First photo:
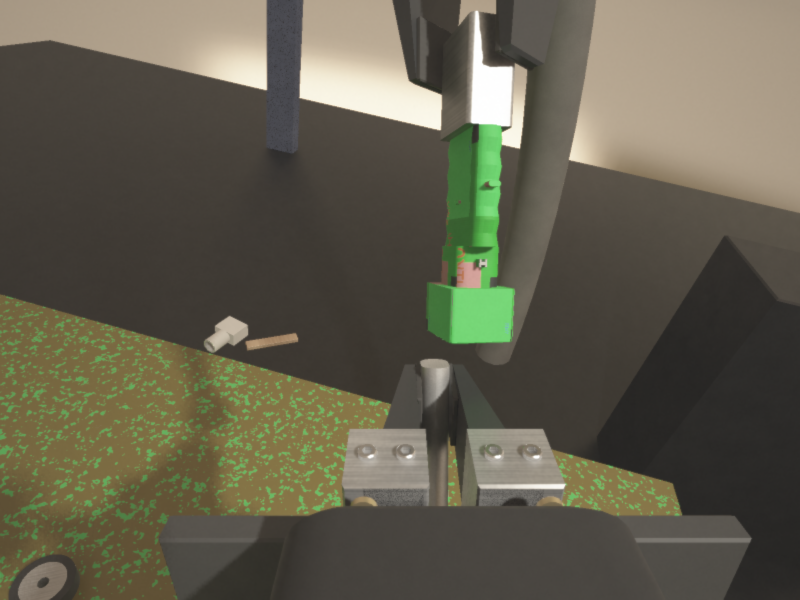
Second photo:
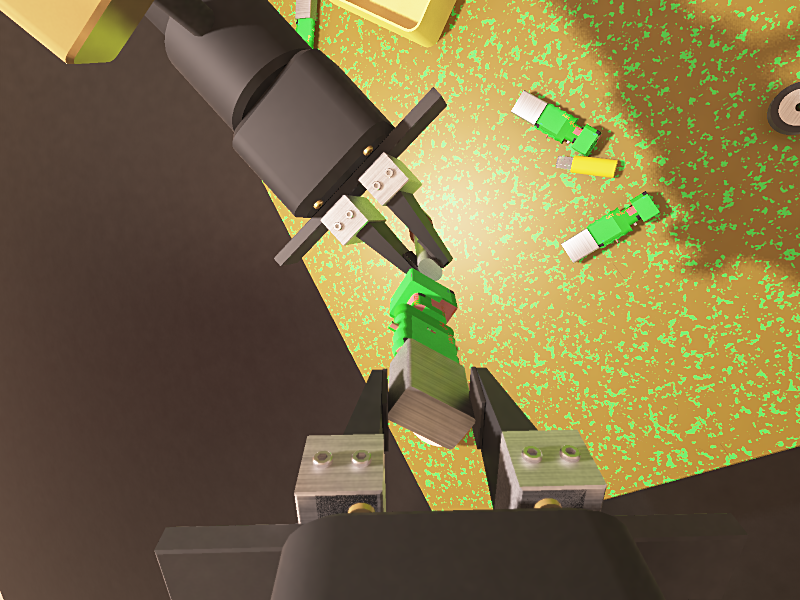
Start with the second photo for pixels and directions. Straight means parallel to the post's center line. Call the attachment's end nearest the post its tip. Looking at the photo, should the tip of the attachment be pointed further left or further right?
It should be pointed further left.
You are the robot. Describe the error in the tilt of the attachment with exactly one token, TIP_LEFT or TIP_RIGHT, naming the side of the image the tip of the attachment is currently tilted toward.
TIP_RIGHT
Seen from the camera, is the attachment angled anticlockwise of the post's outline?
Yes
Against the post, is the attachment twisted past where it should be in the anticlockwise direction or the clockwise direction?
anticlockwise
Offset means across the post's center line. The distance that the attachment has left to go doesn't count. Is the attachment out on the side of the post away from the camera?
Yes
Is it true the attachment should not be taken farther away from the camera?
Yes
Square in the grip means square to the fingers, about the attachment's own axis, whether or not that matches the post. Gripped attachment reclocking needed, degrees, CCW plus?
+32°
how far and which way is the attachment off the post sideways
6 mm left
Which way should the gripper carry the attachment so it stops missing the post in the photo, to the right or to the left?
It should carry it to the right.
